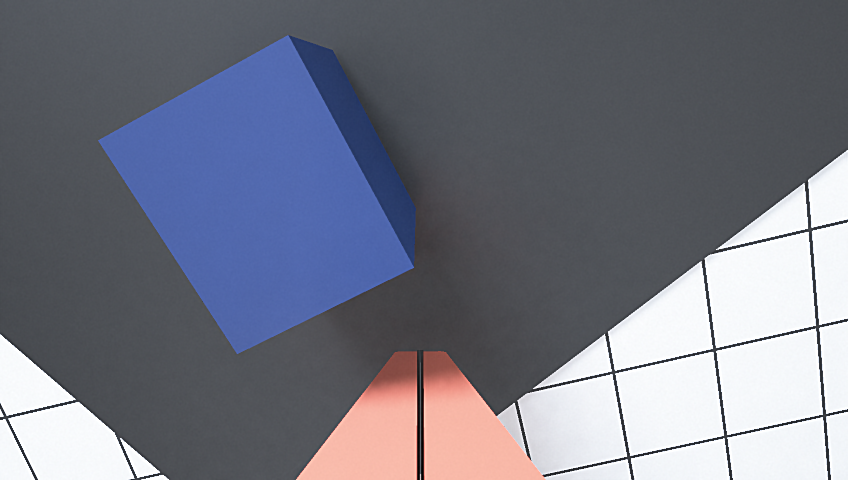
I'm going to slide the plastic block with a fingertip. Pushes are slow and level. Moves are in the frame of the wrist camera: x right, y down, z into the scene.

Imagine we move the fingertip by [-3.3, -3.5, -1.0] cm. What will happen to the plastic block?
It slides, and turns clockwise by about 30° (seen from above).
